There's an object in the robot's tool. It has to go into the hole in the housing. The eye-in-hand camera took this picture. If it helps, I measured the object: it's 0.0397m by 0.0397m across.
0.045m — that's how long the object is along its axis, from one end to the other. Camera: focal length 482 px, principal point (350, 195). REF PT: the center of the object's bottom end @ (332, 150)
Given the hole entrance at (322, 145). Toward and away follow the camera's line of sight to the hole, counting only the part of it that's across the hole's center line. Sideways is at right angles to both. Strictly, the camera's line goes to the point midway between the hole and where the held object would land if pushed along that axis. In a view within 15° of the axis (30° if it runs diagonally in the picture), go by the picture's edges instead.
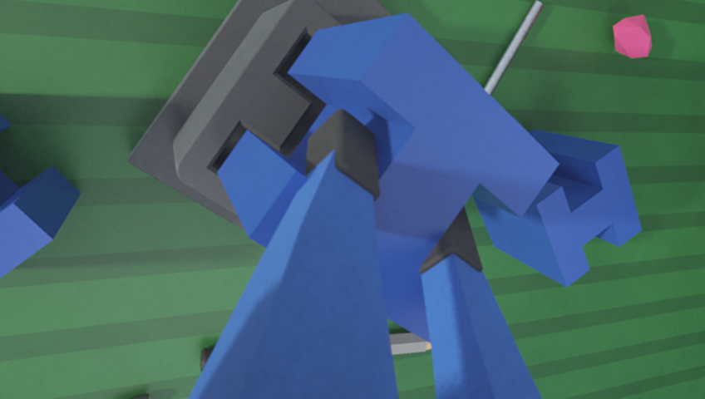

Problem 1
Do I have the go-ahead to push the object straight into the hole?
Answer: Yes. It's lined up and straight, so guide it straight in.
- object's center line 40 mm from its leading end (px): (407, 189)
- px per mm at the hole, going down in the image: 3.8
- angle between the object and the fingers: 30°
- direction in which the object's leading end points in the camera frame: [-0.35, -0.25, 0.90]
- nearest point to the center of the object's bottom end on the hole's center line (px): (332, 151)
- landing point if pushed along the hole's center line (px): (323, 144)
